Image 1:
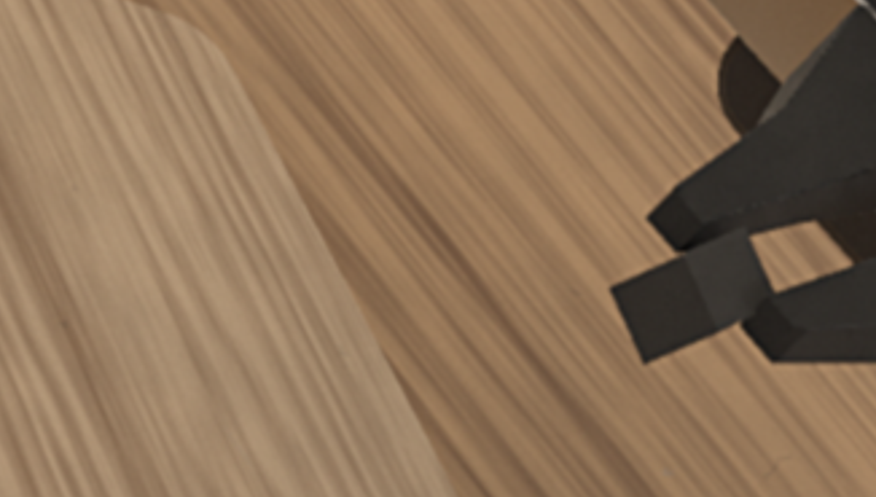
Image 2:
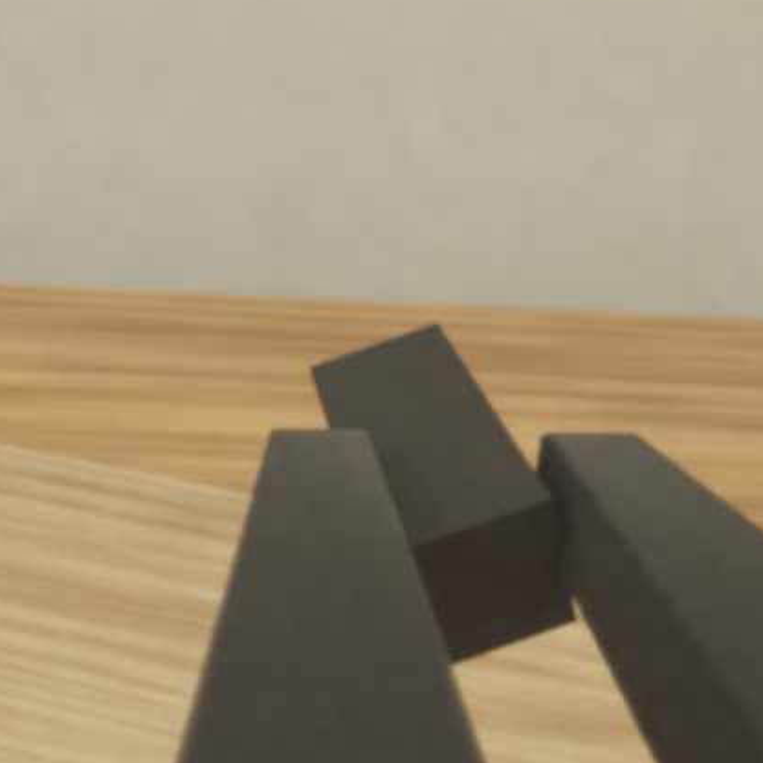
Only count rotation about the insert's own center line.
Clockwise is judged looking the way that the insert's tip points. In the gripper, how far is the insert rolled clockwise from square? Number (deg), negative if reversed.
-19.3
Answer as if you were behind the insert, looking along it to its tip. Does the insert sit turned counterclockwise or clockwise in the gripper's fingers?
counterclockwise
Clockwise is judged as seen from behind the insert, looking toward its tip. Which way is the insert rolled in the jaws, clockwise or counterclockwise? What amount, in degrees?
19.3 deg counterclockwise
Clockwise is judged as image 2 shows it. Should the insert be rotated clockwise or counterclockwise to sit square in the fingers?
clockwise
